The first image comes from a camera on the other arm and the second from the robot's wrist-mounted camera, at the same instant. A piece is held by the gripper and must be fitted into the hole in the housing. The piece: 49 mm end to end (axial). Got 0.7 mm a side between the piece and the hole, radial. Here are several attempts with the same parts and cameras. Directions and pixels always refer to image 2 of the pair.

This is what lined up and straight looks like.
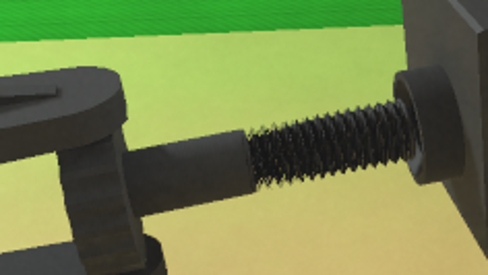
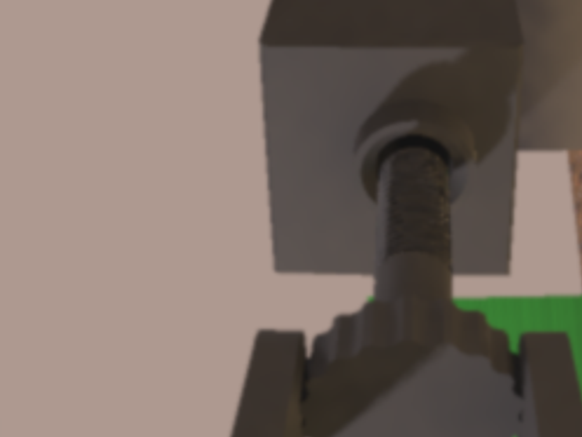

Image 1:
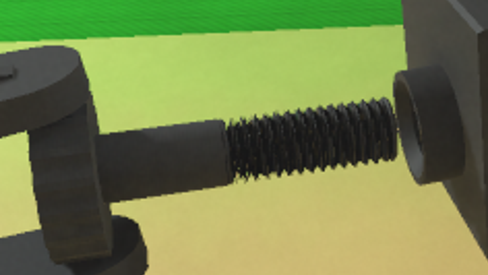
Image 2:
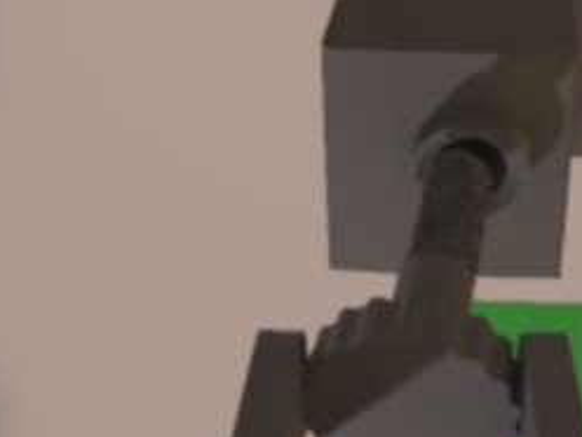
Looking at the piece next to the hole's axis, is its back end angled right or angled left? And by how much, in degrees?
left, 4°

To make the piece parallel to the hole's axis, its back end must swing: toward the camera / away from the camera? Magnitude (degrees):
0°

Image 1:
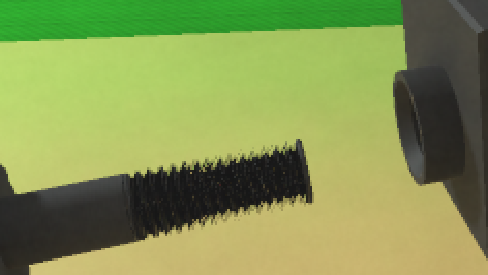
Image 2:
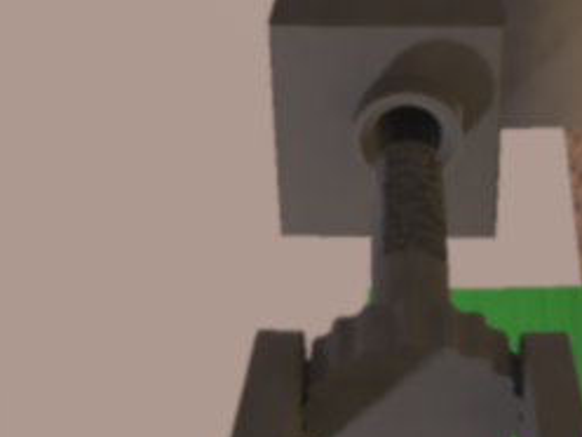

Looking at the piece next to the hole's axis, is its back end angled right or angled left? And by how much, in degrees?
right, 1°

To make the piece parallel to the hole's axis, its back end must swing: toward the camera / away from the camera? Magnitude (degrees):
toward, 2°

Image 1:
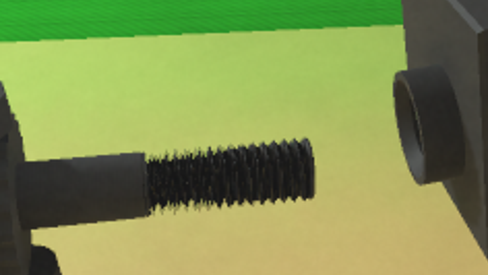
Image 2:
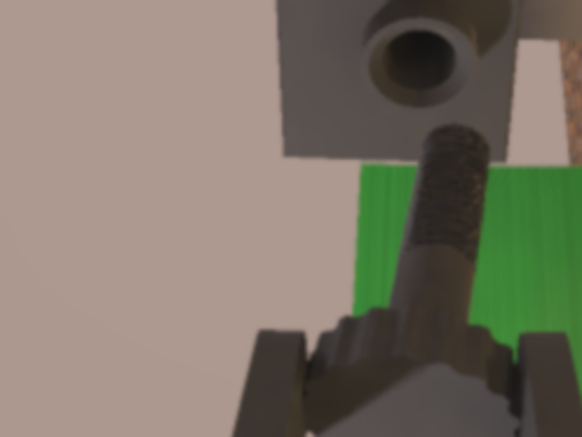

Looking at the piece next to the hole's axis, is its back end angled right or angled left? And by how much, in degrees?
left, 7°

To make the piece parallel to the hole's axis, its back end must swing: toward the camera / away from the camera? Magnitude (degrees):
away, 1°

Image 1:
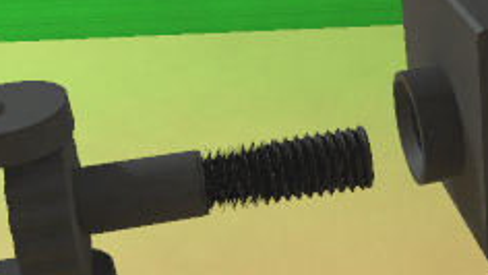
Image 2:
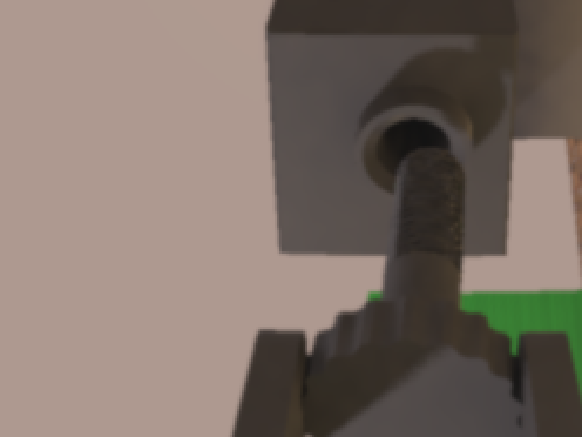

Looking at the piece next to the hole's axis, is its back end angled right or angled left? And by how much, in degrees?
left, 3°

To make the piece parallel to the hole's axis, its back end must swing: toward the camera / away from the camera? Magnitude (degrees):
0°

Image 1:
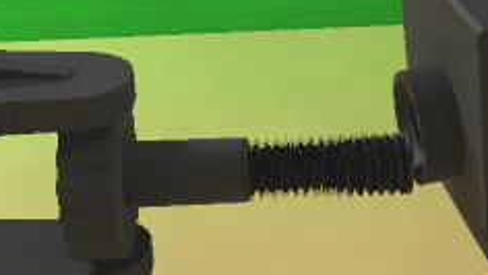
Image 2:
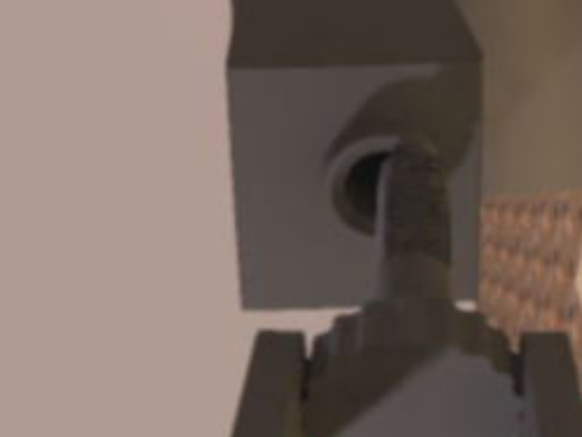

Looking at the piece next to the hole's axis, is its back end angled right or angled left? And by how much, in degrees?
left, 8°

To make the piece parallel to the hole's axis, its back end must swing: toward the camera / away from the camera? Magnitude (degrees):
toward, 7°
